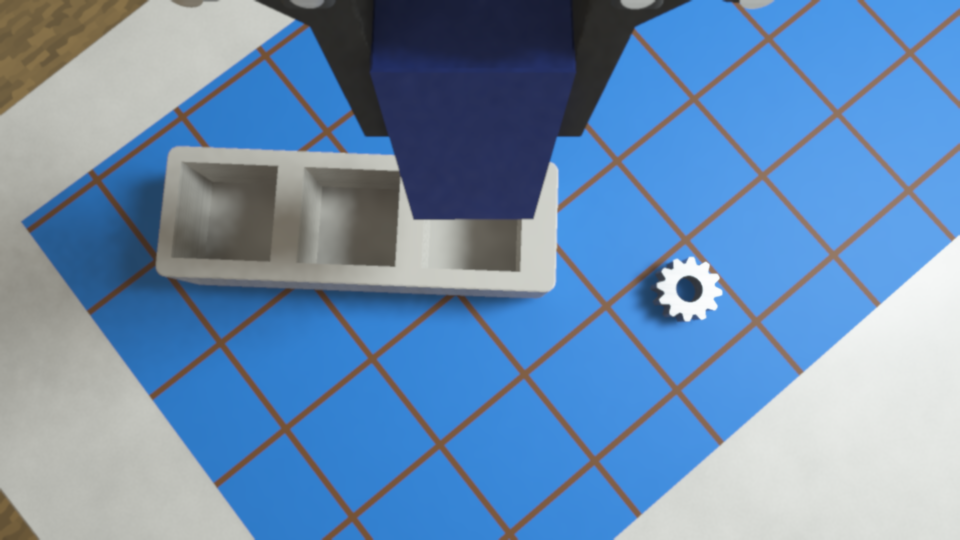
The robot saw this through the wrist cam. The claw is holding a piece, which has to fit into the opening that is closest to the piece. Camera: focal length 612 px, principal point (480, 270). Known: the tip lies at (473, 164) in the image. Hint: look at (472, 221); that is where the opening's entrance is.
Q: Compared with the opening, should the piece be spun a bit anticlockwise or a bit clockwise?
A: clockwise
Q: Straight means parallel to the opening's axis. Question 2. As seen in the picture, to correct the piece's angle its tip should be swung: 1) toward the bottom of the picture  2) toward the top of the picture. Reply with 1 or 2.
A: 2
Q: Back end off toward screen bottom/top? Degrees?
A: Toward screen top, 7°
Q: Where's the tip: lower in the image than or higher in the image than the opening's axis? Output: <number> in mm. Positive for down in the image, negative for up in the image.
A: -4.3
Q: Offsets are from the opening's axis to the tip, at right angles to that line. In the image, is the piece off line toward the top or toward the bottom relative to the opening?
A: Toward the top
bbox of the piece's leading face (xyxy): [415, 113, 531, 218]
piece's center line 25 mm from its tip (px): (473, 119)
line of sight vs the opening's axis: 12°
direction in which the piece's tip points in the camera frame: [-0.01, 0.25, 0.97]
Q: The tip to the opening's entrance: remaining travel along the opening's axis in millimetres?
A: Hard to tell when looking along the axis: about 39 to 62 mm. A look from the side would settle it.
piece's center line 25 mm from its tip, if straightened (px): (473, 131)
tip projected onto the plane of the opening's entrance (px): (473, 209)
